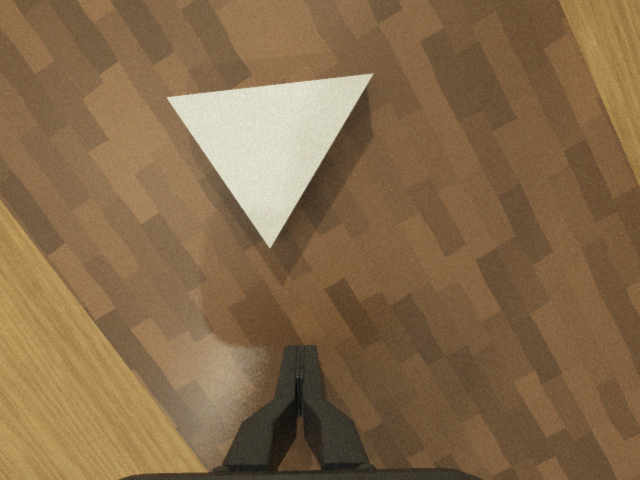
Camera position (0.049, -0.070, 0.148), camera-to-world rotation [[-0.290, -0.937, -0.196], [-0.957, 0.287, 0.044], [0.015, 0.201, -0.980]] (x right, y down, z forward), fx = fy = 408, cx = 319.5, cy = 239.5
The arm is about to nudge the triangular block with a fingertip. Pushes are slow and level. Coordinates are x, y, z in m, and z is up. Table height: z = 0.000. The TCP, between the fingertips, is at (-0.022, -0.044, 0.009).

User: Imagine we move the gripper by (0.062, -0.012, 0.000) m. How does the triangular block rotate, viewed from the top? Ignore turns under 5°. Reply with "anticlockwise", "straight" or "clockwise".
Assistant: clockwise
